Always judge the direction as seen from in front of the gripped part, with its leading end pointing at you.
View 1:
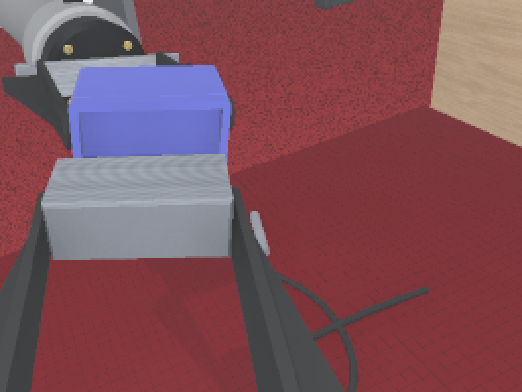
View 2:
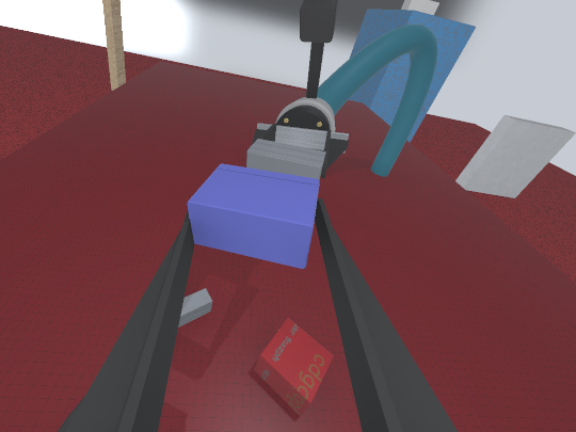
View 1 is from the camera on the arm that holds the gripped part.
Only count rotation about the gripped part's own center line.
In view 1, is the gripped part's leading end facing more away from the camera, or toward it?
Away

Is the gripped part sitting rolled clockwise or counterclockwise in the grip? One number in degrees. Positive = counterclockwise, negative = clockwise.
-2.3
